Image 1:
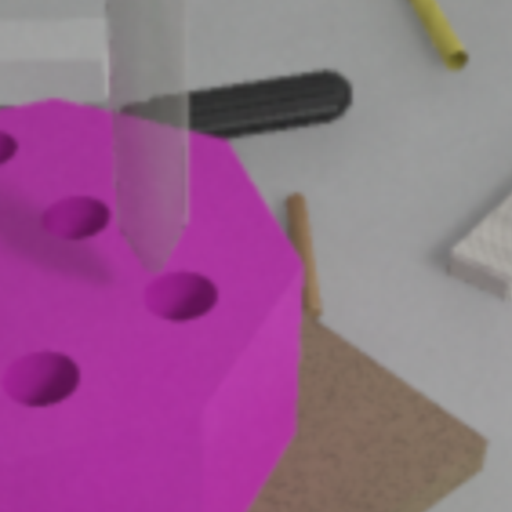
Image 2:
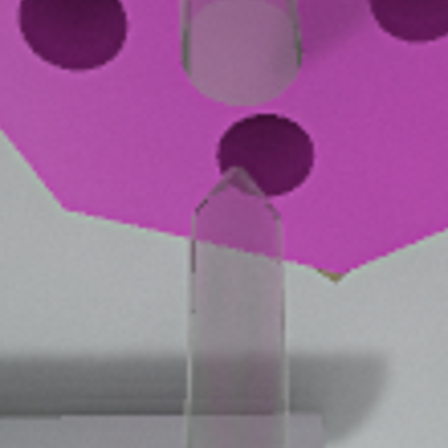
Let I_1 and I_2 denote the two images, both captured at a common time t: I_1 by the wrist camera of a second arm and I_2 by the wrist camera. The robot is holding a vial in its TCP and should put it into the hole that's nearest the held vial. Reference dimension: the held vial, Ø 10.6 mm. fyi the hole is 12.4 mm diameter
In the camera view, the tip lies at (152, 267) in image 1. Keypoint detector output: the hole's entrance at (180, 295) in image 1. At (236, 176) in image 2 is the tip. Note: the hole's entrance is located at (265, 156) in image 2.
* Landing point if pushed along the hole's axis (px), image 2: (233, 133)
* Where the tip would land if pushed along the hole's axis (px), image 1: (155, 309)
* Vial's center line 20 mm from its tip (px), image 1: (150, 165)
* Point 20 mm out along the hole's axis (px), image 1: (176, 196)
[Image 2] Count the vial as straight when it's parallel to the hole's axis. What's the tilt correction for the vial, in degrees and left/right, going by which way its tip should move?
2° left
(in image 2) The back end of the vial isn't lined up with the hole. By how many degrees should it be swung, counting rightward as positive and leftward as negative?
+2°
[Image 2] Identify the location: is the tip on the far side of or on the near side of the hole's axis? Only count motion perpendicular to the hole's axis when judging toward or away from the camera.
Near side
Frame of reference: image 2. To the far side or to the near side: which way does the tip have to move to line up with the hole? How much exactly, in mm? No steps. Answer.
3.6 mm to the far side
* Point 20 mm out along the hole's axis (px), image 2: (273, 256)
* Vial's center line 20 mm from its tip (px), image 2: (236, 287)
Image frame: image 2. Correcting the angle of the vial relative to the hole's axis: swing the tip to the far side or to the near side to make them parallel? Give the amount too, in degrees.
2° to the far side
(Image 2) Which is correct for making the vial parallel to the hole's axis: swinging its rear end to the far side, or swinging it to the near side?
Near side
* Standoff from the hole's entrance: 8.9 mm
